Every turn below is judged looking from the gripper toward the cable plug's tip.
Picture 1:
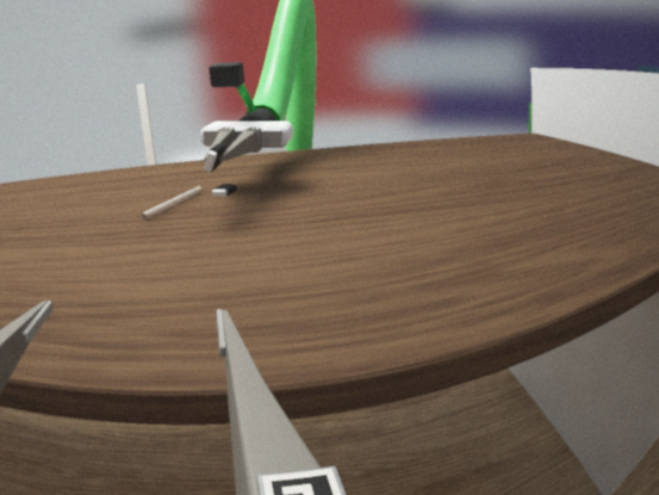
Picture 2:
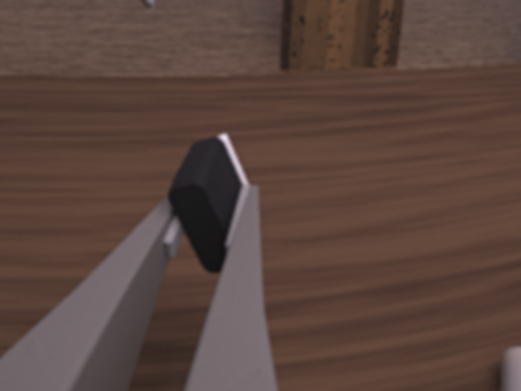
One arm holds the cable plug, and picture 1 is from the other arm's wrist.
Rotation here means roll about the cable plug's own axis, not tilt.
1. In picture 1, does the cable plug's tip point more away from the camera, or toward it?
Toward
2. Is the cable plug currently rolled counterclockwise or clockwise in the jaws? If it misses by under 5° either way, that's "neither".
Counterclockwise
